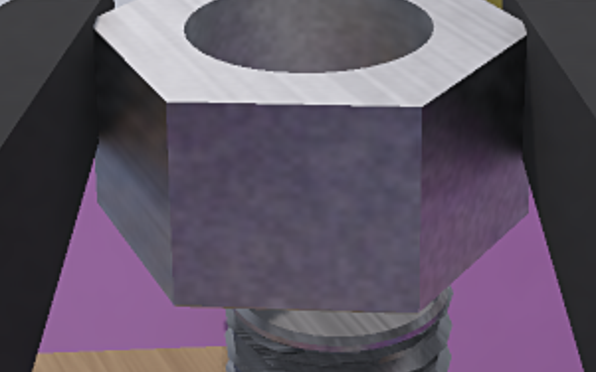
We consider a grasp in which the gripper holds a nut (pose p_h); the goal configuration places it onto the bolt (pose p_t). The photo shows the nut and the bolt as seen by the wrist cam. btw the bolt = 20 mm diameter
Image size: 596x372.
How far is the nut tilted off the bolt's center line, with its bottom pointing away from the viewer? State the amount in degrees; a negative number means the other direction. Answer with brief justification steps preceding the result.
Bottom at (310, 210)
10 mm back along its center line: (309, 103)
If it were straight, that would be at (310, 103)
The difference has a component of 0.0 px away from the viewer
At about 4.88 px/mm, that's 0.0 / 4.88 = 0.0 mm
Its top leans asin(0.0 / 10) = 0° that way
Answer: 0
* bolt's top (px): (338, 278)
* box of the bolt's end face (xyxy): [233, 227, 441, 336]
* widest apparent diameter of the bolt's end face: 208 px
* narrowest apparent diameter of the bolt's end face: 109 px
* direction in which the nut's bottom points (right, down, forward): [0.01, 0.96, 0.28]
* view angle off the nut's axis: 62 degrees
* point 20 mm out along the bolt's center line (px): (338, 63)
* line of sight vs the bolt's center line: 60 degrees
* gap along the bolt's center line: 6.4 mm
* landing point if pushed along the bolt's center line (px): (311, 277)
